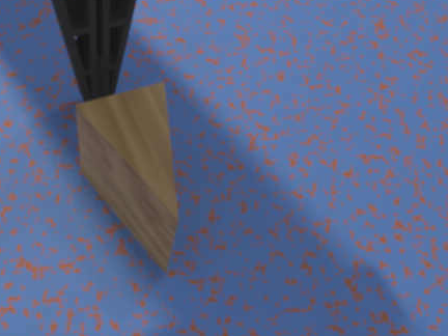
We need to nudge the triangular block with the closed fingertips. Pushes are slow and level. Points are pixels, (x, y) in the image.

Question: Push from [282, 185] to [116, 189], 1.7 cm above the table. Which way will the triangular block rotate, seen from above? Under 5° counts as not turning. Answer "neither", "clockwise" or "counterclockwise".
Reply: clockwise

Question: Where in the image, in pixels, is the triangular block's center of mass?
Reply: [135, 167]

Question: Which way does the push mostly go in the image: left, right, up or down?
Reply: left
